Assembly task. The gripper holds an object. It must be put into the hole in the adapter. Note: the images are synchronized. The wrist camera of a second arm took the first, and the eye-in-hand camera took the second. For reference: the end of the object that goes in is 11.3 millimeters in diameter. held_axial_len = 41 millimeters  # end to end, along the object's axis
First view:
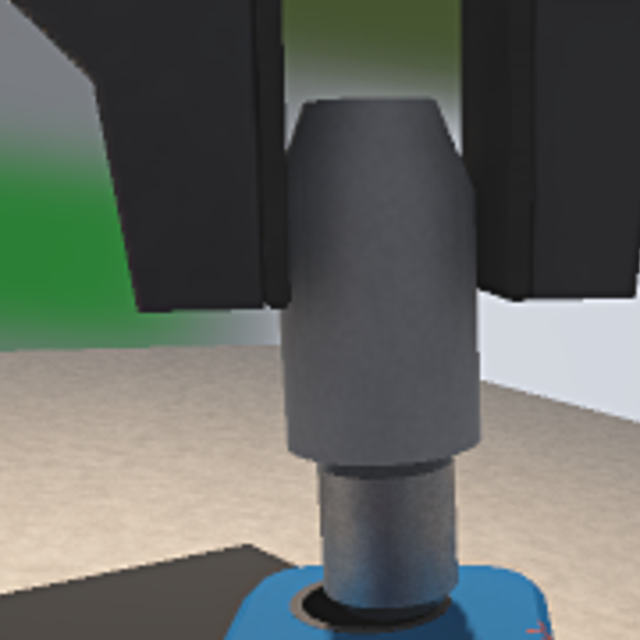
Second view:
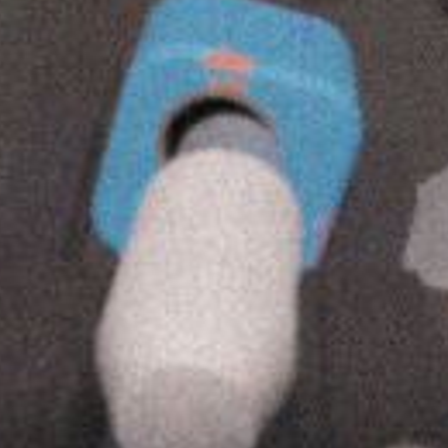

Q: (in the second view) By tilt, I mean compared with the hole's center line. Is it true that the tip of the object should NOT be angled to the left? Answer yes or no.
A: no

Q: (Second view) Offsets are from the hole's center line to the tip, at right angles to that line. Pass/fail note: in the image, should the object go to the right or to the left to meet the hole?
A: To the left

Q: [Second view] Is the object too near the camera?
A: No

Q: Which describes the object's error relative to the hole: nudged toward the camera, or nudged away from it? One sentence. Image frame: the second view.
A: It's nudged away from the camera.

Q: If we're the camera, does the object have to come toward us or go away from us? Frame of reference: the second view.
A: toward us
